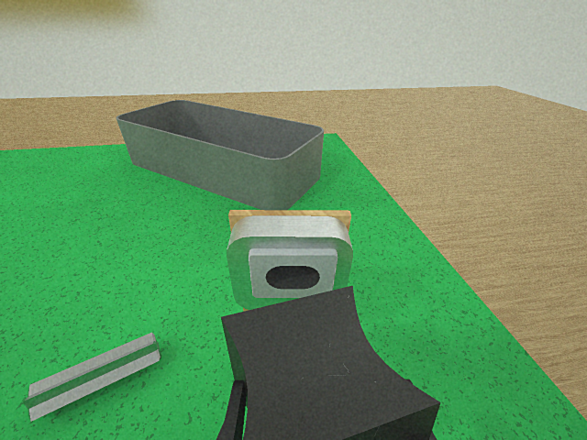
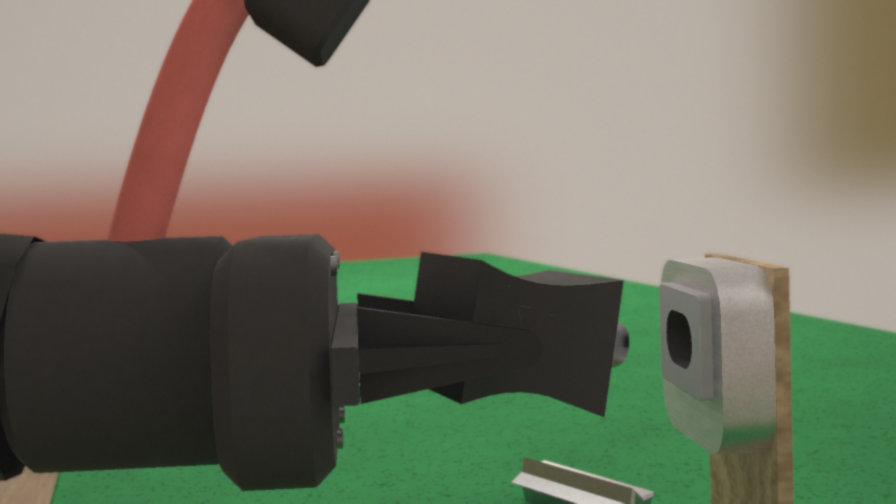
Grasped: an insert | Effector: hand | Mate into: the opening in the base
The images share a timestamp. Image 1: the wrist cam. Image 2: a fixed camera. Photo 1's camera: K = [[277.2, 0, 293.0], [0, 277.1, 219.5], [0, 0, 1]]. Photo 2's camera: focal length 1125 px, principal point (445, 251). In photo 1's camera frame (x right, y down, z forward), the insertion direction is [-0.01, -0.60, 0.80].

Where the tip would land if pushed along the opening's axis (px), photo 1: (284, 279)
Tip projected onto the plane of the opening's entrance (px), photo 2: (675, 339)

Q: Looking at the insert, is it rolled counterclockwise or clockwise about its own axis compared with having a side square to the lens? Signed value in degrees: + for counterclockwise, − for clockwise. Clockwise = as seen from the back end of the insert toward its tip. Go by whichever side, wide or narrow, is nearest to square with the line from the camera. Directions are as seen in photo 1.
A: -11
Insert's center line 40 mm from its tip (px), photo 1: (324, 427)
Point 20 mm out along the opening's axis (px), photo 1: (293, 319)
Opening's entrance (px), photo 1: (292, 277)

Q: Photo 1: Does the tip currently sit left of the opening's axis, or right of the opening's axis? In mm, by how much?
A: Left, 3.4 mm

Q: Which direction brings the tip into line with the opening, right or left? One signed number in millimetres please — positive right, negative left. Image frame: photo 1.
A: +3.4
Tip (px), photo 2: (611, 343)
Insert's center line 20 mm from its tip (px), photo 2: (547, 335)
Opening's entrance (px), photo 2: (678, 338)
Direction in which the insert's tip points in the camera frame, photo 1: [-0.28, -0.41, 0.87]

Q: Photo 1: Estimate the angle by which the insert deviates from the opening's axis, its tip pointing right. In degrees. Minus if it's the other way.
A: -15
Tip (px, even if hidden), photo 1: (284, 315)
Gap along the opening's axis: 17.8 mm

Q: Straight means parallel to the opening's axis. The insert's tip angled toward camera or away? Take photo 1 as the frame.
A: away
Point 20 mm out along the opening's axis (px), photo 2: (606, 342)

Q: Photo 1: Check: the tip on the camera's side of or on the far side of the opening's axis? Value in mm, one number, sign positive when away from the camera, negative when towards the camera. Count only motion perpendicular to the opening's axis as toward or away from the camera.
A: +0.7

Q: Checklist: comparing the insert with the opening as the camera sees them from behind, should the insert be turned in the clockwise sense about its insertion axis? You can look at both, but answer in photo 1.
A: Yes
